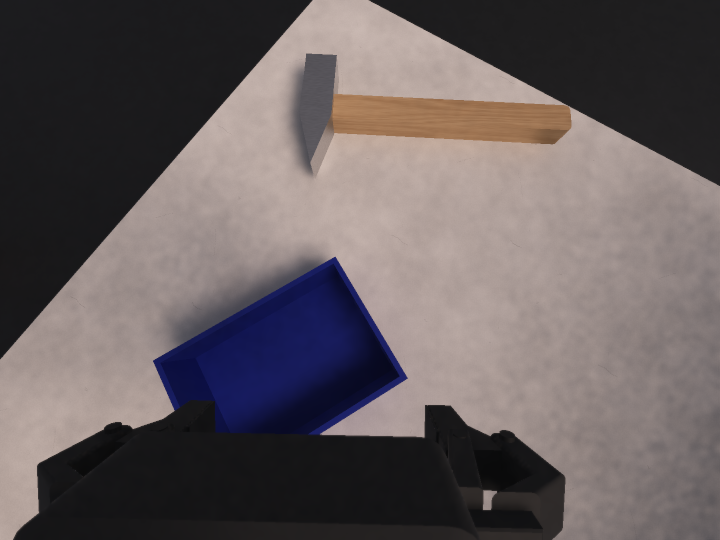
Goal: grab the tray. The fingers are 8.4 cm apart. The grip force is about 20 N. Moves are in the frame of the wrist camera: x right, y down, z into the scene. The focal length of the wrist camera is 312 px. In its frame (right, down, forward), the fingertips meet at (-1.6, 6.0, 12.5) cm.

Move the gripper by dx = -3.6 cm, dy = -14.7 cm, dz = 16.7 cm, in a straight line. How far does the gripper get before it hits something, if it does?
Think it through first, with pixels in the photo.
Path of the gripper's tip: (319, 418) to (303, 176)
Height above the table: 14.1 cm to 0.7 cm
Nothing is in the way.
Answer: All the way
